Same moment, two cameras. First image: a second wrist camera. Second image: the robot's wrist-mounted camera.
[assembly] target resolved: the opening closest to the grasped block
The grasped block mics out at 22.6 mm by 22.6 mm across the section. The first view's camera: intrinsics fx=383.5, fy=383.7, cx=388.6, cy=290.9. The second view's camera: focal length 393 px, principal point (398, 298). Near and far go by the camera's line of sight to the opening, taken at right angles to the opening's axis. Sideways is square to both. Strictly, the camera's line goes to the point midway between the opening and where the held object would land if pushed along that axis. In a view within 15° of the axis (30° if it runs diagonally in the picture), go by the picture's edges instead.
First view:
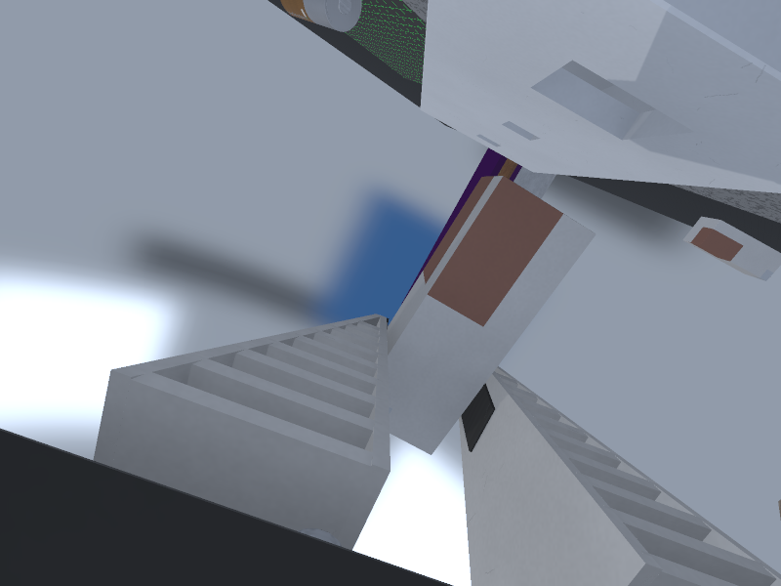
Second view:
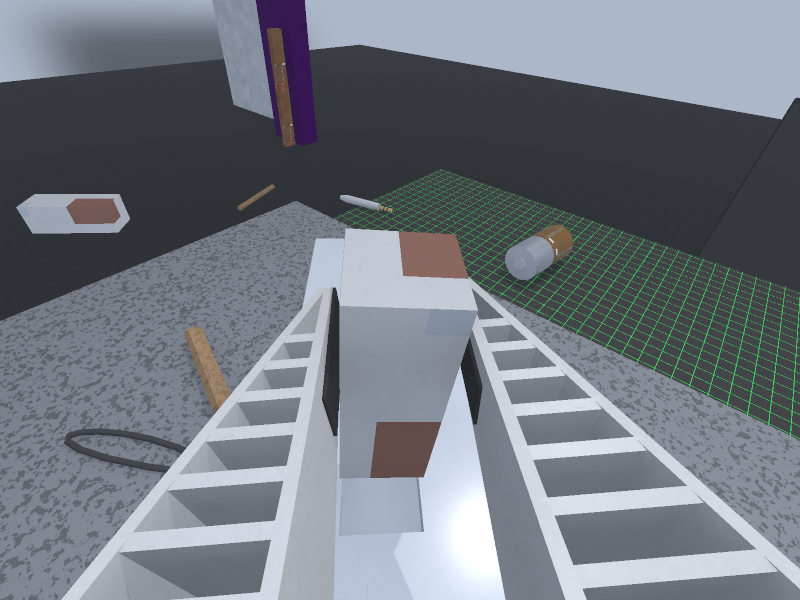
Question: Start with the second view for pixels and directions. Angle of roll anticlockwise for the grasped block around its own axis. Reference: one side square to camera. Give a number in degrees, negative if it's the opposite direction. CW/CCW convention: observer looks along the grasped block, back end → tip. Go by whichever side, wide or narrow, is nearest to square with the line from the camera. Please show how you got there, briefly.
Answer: Across its tip, its midline runs from (341, 438) to (419, 438)
Square to the camera, that would run from (342, 433) to (419, 443)
So it's rolled about 9° anticlockwise
So: +9

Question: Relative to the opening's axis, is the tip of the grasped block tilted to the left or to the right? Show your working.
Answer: Tip at (381, 438)
50 mm back along its center line: (398, 315)
If it were straight, that would be at (383, 307)
The difference has a component of 14.3 px to the right
At about 4.86 px/mm, that's 14.3 / 4.86 = 2.9 mm
Its back end leans asin(2.9 / 50) = 3° that way, so its tip points to the left
So: left

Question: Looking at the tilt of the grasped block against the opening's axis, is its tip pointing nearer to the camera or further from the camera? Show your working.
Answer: Tip at (381, 438)
50 mm back along its center line: (398, 315)
If it were straight, that would be at (383, 307)
The difference has a component of 7.1 px nearer to the camera
At about 3.22 px/mm, that's 7.1 / 3.22 = 2.2 mm
Its back end leans asin(2.2 / 50) = 3° that way, so its tip points further from the camera
So: further

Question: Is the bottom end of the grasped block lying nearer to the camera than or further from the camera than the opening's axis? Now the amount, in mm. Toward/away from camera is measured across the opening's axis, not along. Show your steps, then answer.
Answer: The second view: tip at (381, 438), opening at (380, 490)
The first view: tip at (532, 202), opening at (601, 106)
Let g be the gap along the axis, d the offset away from the second view's camera, and s the offset to the right in the second view
s ≈ -0.3 mm
In the second view it looks 13.6 mm out along the axis: 0.41 g + 0.91 d = 13.6
In the first view it looks 21.8 mm out along the axis: 0.96 g + 0.26 d - 0.1 s = 21.8
Solving: g = 21.2 mm, d = 5.4 mm
So: further, 5.4 mm

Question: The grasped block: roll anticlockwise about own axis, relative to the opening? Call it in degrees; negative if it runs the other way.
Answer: 0
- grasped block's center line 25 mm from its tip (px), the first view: (471, 292)
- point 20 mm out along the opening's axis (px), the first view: (542, 199)
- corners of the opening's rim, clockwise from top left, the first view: (530, 87), (572, 60), (695, 132), (622, 140)
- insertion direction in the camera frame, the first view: [0.45, -0.84, -0.31]
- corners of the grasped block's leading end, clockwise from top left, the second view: (343, 404), (416, 404), (423, 477), (339, 478)
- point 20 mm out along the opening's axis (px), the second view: (381, 458)
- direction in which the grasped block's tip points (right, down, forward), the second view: [-0.10, 0.74, 0.67]
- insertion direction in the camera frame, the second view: [-0.04, 0.77, 0.64]
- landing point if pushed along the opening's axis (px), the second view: (380, 474)
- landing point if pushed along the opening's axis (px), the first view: (590, 110)
